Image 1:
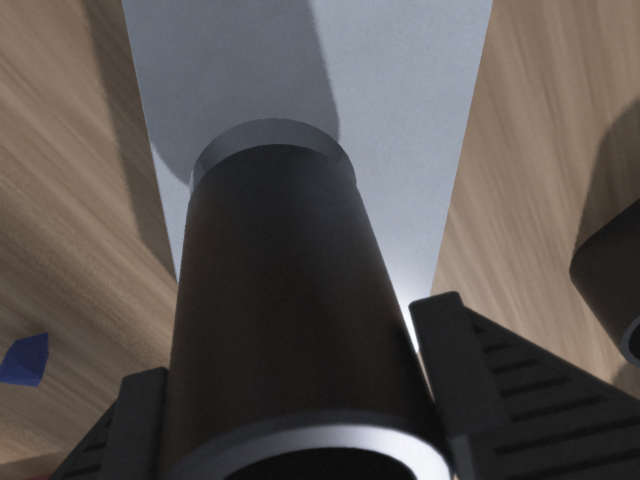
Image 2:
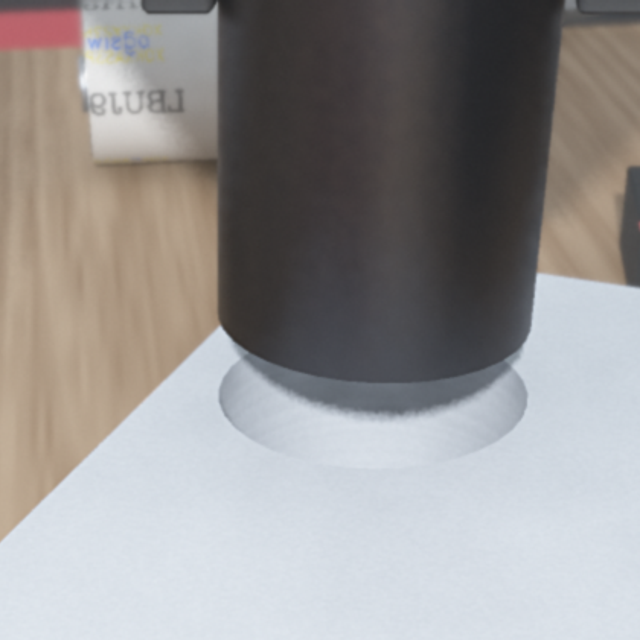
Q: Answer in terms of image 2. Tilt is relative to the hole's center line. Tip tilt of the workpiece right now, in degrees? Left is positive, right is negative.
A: +1.9°
